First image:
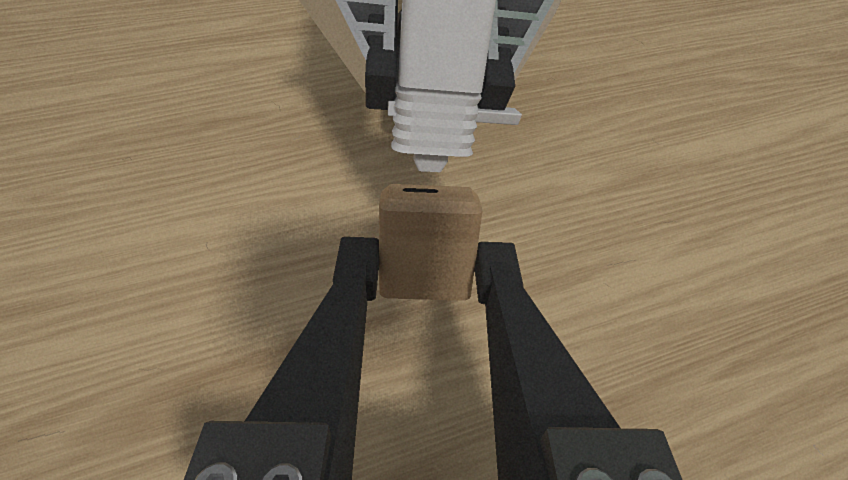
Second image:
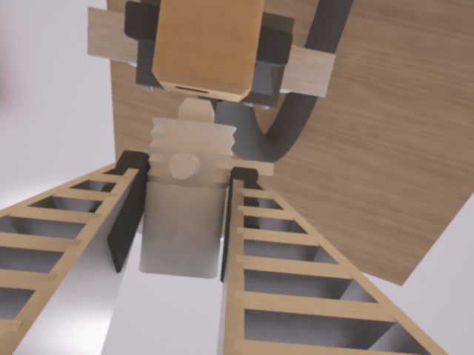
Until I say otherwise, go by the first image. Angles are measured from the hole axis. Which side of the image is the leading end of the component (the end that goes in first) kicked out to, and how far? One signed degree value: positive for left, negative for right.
2.3°
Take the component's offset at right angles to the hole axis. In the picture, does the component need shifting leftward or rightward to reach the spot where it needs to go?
It needs shifting leftward.
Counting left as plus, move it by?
2.0 mm
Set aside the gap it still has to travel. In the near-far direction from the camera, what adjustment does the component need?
Move it nearer the camera.
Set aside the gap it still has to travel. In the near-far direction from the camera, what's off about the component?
It's too far from the camera.
